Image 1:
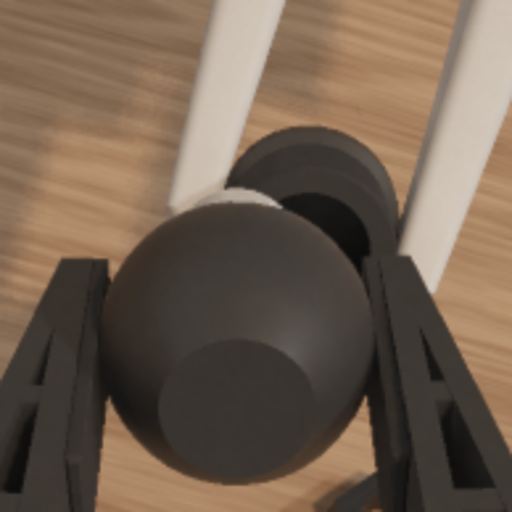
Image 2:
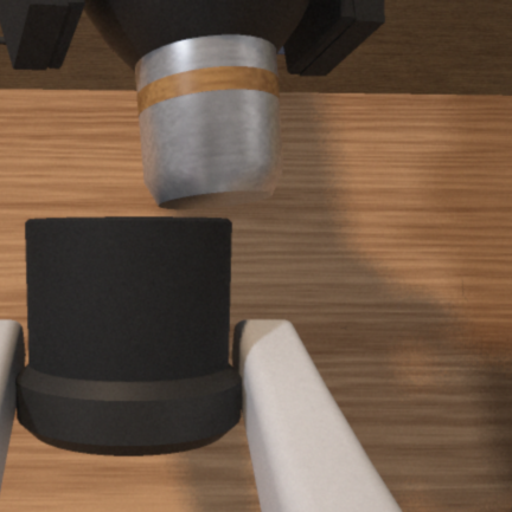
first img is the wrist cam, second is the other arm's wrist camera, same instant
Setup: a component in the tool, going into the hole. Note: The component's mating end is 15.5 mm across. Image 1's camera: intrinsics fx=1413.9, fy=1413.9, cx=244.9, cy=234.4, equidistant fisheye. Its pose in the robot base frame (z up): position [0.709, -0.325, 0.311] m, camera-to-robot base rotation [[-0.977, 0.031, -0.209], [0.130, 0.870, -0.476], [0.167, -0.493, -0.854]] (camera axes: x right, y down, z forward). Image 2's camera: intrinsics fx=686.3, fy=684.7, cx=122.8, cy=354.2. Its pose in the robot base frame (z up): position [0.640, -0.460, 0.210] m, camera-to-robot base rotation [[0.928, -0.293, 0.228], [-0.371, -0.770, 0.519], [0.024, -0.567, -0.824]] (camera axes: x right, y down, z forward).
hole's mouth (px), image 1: [309, 253]
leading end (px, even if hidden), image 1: [235, 238]
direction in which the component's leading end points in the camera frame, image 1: [-0.01, -0.35, 0.94]
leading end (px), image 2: [214, 200]
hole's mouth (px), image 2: [128, 219]
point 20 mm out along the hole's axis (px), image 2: [128, 29]
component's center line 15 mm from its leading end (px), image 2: [204, 64]
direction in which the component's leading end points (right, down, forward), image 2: [0.08, 0.99, 0.08]
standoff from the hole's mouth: 2.0 mm
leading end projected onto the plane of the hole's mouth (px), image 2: [214, 219]
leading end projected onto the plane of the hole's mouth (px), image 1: [236, 235]
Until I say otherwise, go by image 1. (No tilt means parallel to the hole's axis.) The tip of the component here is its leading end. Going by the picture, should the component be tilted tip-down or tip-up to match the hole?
tip-down
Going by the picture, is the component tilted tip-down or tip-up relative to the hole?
tip-up
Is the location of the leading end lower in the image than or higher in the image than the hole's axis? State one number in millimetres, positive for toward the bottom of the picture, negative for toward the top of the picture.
-2.4
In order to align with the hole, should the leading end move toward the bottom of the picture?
yes
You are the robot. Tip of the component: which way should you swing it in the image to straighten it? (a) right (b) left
a
